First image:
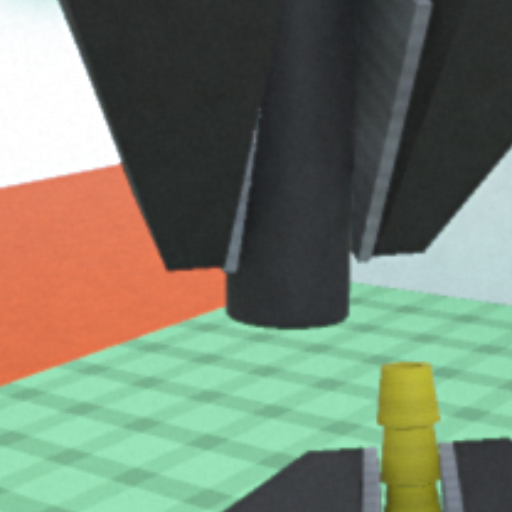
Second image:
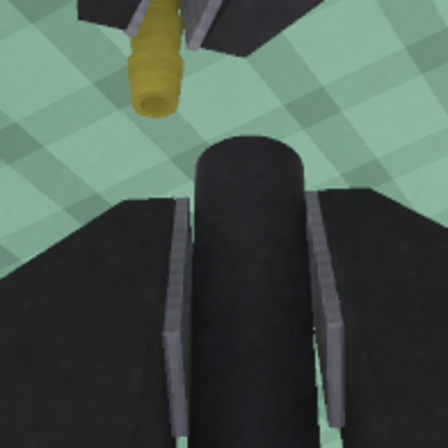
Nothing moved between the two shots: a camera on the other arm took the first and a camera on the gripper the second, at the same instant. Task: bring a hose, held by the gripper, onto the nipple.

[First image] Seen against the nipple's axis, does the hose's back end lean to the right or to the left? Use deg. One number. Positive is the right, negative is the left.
5
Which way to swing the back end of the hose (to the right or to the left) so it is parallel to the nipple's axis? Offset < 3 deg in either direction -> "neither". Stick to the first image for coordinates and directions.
Left
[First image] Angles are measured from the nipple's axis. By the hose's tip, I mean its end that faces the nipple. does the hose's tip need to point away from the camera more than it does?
no
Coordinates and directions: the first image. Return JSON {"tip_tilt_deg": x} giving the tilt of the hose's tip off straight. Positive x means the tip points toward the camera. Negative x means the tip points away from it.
{"tip_tilt_deg": -7}
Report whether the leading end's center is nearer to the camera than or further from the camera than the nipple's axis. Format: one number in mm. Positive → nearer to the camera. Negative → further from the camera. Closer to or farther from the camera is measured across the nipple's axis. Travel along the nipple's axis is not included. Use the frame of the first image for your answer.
-1.2
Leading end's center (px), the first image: (287, 315)
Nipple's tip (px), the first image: (405, 365)
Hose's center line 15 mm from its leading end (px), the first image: (289, 160)
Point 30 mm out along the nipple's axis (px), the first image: (391, 51)
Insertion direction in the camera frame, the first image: [0.04, 0.98, 0.20]
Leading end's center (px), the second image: (249, 169)
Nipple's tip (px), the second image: (155, 105)
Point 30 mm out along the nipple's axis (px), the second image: (153, 362)
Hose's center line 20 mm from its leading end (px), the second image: (252, 321)
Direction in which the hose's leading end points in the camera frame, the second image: [-0.04, -0.76, 0.65]
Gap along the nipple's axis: 5.4 mm
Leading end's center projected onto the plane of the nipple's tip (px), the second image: (247, 129)
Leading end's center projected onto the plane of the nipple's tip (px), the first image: (291, 369)
